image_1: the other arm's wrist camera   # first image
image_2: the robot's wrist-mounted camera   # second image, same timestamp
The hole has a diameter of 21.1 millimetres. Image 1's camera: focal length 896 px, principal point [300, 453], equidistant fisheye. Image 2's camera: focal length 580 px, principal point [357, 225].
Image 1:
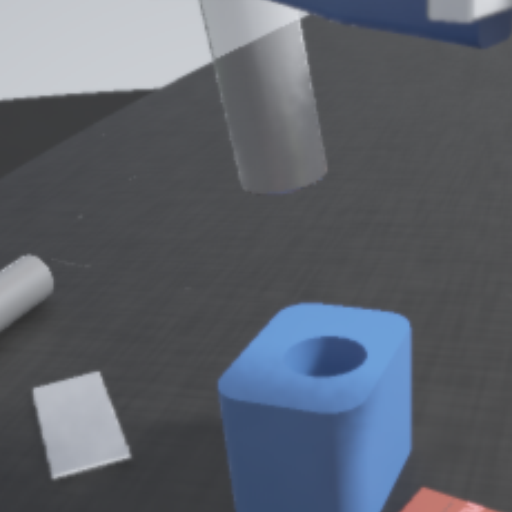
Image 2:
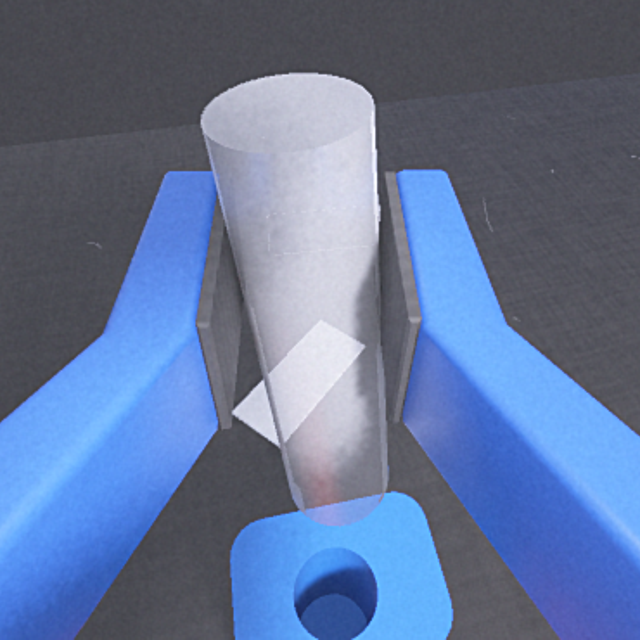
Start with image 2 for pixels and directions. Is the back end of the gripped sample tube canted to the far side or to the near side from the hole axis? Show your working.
If it were straight, the gripped sample tube would be seen about 25° from end-on
It's seen about 29° from end-on
Its back end leans 29 - 25 = 4° to the far side, so its bottom points to the near side
Answer: far side
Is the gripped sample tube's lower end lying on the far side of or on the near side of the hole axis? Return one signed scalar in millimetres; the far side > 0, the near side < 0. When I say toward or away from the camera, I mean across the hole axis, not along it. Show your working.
Image 2: bottom at [339, 478], hole at [335, 592]
Image 1: bottom at [284, 179], hole at [325, 355]
Let g be the gap along the axis, d the offset away from image 2's camera, and s the offset to the right in image 2
s ≈ -0.9 mm
In image 2 it looks 20.0 mm out along the axis: 0.28 g + 0.96 d + 0.01 s = 20.0
In image 1 it looks 41.9 mm out along the axis: 0.87 g + 0.3 d + 0.39 s = 41.9
Solving: g = 46.0 mm, d = 7.4 mm
Answer: 7.4
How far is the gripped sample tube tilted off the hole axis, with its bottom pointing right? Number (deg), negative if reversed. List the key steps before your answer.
Bottom at [339, 478]
50 mm back along its center line: [315, 309]
If it were straight, that would be at [348, 325]
The difference has a component of 33.6 px left
At about 6.59 px/mm, that's 33.6 / 6.59 = 5.1 mm
Its back end leans asin(5.1 / 50) = 6° that way, so its bottom points right
Answer: 6
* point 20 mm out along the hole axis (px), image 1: [320, 283]
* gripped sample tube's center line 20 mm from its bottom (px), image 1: [268, 99]
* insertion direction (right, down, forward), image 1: [0.07, 0.81, 0.58]
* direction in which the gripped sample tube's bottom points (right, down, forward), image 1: [0.18, 0.77, 0.61]
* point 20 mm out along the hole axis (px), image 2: [337, 563]
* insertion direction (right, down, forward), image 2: [-0.05, 0.75, 0.66]
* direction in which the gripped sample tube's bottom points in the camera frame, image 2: [0.05, 0.79, 0.62]
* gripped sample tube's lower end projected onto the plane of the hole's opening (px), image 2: [334, 559]
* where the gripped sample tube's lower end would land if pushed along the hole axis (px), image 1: [299, 350]
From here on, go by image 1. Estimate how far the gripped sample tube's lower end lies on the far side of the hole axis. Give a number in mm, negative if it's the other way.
4.1
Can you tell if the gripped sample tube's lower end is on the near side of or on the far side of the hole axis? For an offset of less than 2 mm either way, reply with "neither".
far side
